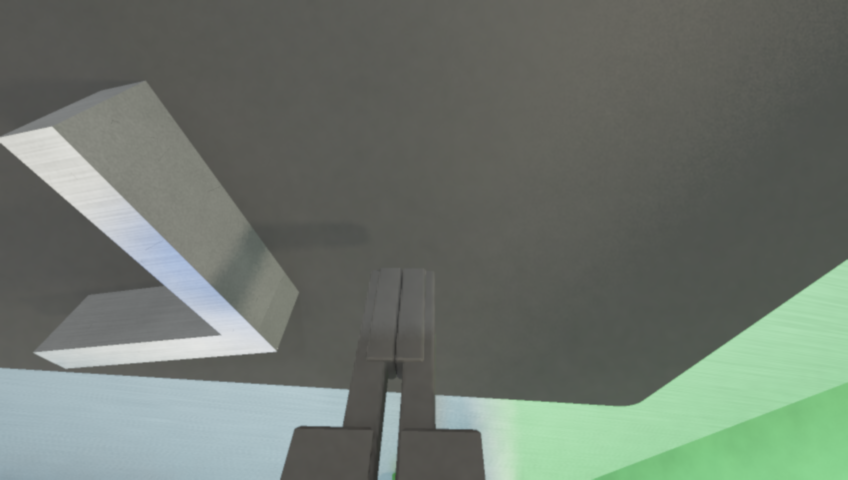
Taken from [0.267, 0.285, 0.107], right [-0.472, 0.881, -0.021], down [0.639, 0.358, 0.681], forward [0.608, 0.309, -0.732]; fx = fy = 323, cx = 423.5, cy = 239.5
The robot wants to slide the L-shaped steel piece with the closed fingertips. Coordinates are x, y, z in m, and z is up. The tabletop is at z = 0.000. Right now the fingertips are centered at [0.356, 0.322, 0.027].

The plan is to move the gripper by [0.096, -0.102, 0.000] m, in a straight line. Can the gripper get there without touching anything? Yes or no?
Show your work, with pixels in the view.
Path of the gripper's tip: [403, 279] to [116, 325]
Height above the table: 0.027 m to 0.027 m
After 0.057 m, a finger hits the L-shaped steel piece at [243, 320].
Answer: No
